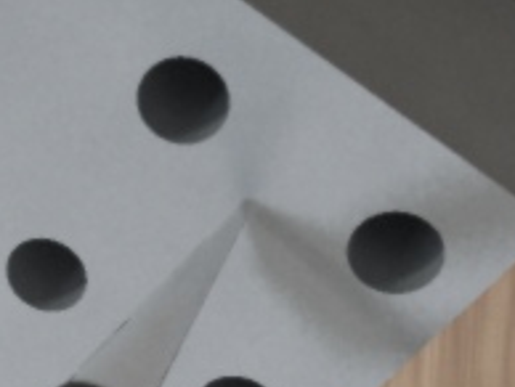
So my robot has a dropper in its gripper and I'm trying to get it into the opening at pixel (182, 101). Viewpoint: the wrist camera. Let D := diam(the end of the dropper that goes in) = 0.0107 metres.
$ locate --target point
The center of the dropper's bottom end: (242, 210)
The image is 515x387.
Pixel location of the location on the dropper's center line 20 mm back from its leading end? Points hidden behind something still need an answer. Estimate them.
(188, 286)
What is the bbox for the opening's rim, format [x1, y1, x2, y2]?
[136, 56, 230, 144]
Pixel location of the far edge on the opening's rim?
(165, 140)
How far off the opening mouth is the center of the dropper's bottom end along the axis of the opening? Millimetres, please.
1.7 mm
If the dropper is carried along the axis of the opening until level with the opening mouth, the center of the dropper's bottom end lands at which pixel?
(244, 204)
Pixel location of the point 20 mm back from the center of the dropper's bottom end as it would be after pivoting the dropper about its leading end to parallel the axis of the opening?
(215, 278)
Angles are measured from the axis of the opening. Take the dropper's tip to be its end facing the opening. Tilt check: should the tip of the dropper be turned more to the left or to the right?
left
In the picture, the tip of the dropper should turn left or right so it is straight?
left
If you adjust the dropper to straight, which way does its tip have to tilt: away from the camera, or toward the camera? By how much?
Away from the camera, 9 degrees
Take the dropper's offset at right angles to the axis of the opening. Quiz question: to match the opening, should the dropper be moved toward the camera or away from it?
Toward it
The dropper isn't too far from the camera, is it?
Yes, it is.
